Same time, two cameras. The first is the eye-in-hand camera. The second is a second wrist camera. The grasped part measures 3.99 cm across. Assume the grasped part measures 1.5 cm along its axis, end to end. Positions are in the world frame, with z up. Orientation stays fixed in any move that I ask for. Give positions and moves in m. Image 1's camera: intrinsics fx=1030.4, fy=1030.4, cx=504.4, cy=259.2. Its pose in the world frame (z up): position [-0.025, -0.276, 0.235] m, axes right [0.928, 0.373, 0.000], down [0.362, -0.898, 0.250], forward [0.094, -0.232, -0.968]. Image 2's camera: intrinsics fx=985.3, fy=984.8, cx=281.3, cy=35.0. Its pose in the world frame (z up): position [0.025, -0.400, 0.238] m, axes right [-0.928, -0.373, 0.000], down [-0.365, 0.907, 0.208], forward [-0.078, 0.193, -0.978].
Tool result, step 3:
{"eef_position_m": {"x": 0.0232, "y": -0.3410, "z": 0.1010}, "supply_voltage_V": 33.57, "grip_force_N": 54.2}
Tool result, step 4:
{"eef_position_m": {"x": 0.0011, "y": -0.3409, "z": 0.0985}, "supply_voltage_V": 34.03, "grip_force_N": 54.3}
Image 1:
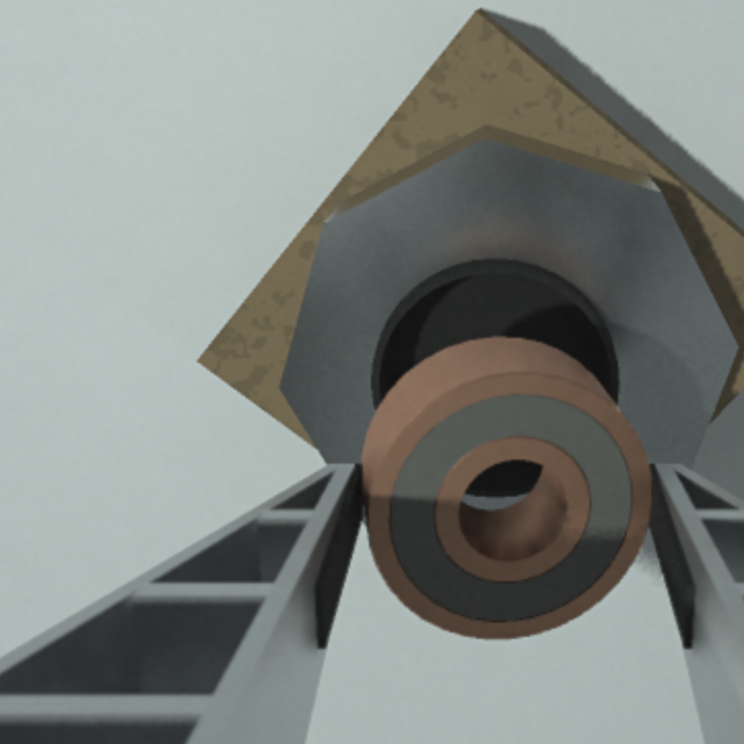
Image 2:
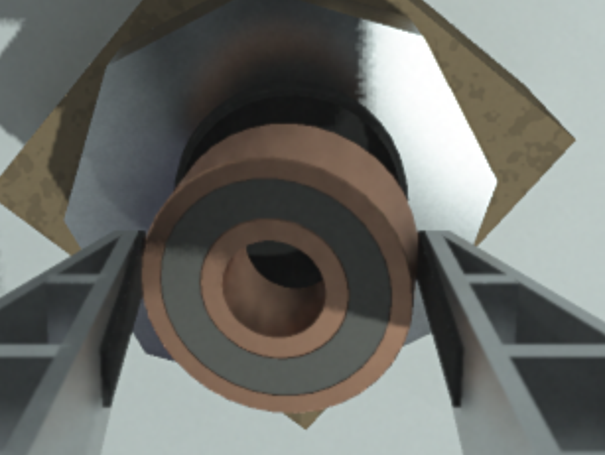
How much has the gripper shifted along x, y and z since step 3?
{"x": -0.0221, "y": 0.0001, "z": -0.0025}
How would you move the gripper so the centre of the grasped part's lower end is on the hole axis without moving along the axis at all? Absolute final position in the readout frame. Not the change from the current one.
{"x": 0.0000, "y": -0.3384, "z": 0.0985}
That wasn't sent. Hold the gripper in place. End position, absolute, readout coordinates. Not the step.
{"x": 0.0011, "y": -0.3409, "z": 0.0985}
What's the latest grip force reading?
54.3 N
